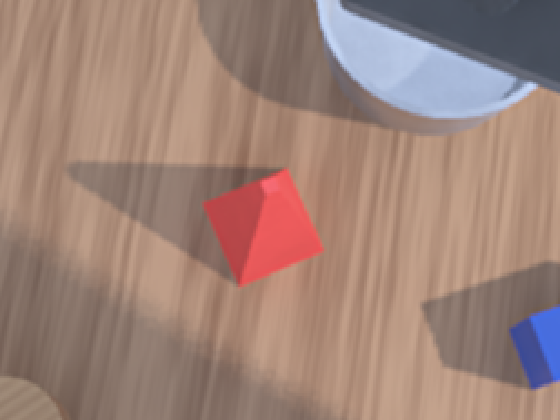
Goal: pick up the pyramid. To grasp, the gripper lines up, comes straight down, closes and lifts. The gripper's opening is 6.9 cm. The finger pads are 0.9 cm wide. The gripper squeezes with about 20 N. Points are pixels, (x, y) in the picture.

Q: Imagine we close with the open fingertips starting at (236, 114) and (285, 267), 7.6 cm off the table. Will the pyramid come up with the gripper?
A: Yes
